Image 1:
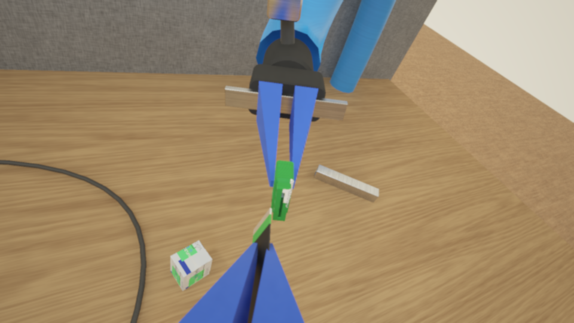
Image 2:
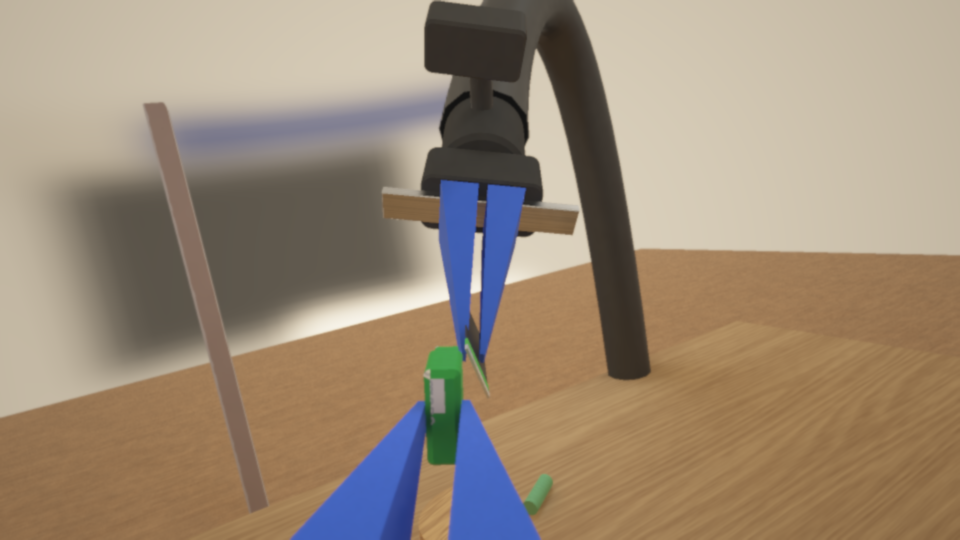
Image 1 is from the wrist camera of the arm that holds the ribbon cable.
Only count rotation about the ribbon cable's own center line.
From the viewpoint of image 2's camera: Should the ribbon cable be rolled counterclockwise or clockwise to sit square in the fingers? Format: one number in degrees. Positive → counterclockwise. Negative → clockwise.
-28

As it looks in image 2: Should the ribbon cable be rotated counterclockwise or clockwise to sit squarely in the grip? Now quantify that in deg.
28° clockwise

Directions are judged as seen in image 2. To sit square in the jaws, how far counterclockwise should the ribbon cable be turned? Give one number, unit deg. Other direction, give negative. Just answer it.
-28

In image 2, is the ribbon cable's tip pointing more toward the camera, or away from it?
toward
